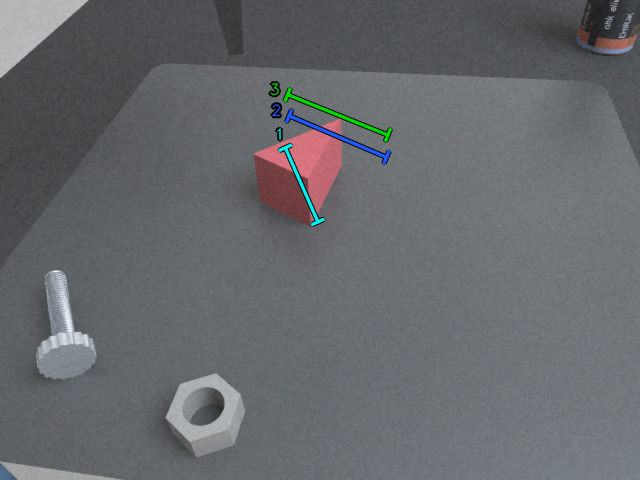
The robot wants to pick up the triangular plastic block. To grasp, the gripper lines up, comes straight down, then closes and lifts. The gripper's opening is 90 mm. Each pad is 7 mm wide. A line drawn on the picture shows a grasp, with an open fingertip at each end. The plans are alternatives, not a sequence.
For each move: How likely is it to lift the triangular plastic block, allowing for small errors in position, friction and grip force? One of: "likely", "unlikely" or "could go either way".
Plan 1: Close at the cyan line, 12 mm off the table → likely
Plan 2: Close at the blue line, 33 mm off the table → likely
